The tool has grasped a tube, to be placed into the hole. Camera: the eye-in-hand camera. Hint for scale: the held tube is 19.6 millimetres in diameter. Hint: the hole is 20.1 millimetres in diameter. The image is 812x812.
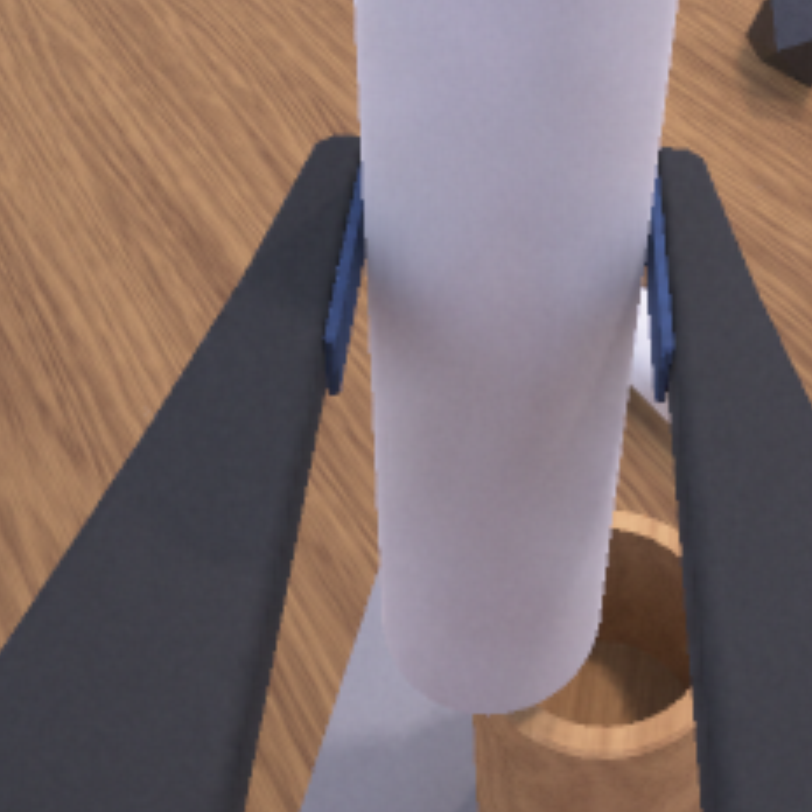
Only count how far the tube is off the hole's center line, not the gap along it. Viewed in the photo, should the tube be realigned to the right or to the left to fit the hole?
Right

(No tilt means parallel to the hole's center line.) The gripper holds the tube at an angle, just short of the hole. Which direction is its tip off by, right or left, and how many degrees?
Left, 3 degrees

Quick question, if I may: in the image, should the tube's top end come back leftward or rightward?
It should come back 3° leftward.

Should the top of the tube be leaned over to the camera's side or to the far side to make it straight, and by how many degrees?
To the far side, 3 degrees.

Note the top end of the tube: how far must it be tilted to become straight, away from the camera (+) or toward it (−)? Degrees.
3°
